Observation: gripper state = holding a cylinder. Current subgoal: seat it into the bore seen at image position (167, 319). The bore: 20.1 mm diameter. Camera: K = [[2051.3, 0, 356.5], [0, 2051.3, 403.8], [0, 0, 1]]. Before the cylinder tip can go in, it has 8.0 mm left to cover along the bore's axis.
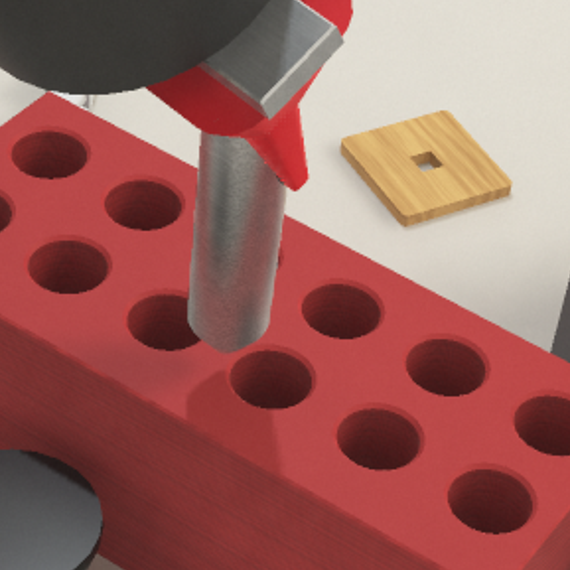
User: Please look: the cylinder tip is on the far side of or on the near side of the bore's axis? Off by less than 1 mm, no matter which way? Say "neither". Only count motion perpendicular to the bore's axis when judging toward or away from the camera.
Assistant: Near side
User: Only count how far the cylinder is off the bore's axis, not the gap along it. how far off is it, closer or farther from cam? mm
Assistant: closer, 14.8 mm
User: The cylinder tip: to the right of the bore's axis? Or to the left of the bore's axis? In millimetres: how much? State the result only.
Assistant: 14.5 mm right
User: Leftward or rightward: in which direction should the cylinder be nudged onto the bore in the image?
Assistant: Leftward
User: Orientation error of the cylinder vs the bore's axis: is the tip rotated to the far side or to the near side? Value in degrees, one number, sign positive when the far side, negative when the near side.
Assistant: 10.7
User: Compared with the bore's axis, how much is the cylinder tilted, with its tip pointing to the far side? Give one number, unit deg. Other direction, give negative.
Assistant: 10.7
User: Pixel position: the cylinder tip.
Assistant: (225, 342)
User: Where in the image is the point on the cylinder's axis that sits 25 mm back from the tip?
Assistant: (232, 280)
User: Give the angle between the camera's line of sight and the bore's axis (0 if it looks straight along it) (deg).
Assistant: 46.2
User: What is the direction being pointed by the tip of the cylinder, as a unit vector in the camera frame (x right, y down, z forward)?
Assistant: [-0.11, 0.54, 0.83]
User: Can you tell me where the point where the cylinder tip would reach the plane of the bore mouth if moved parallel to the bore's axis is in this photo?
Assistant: (223, 366)
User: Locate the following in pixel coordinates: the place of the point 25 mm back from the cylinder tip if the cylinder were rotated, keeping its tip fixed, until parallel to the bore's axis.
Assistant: (232, 265)
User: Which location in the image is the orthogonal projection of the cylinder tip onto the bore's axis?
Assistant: (169, 295)
